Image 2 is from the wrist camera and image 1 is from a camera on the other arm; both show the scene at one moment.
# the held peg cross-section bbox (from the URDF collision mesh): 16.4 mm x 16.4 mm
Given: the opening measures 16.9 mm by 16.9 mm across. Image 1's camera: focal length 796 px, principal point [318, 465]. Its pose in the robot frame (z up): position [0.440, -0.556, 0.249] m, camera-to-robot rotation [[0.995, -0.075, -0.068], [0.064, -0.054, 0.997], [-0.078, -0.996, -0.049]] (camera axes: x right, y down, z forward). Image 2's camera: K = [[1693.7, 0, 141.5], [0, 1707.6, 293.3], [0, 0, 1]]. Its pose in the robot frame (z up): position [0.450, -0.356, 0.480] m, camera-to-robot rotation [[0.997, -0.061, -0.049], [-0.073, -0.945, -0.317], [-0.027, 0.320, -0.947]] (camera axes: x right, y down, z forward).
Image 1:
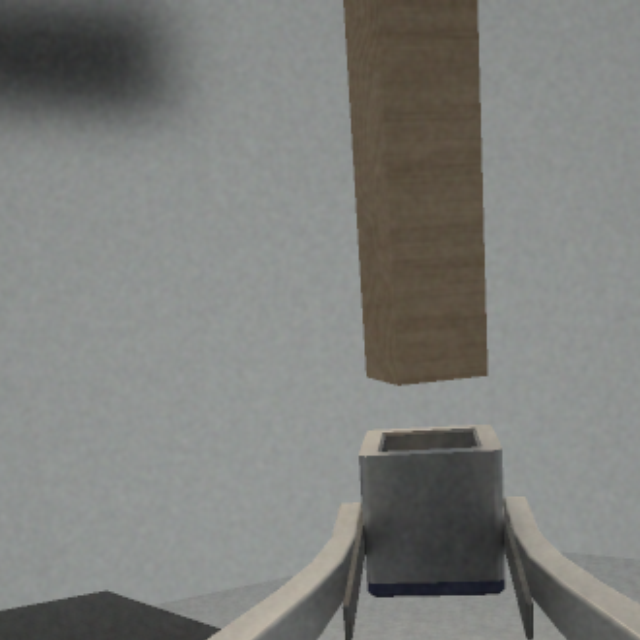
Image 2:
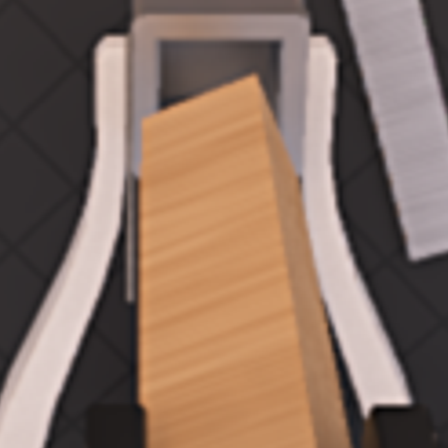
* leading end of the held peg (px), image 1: [424, 376]
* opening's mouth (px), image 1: [429, 439]
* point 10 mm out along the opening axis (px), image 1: [426, 385]
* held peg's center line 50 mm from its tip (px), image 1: [411, 74]
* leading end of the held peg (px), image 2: [220, 149]
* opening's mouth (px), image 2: [219, 99]
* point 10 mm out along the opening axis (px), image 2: [222, 127]
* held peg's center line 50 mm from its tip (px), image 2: [239, 335]
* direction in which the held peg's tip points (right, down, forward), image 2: [0.00, -0.48, 0.88]
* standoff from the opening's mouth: 12 mm
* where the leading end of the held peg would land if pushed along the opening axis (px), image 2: [217, 115]
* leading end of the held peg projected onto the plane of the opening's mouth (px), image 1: [427, 441]
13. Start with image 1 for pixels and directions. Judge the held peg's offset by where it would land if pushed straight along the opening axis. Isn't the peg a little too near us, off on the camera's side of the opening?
Yes
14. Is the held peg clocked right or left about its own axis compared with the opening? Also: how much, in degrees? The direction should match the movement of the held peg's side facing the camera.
right, 22.9°
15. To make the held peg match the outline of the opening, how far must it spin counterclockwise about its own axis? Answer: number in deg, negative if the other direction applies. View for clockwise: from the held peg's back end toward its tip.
-22.9
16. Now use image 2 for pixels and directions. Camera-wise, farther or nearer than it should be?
Farther
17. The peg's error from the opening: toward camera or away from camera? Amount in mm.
Away from camera, 2 mm.
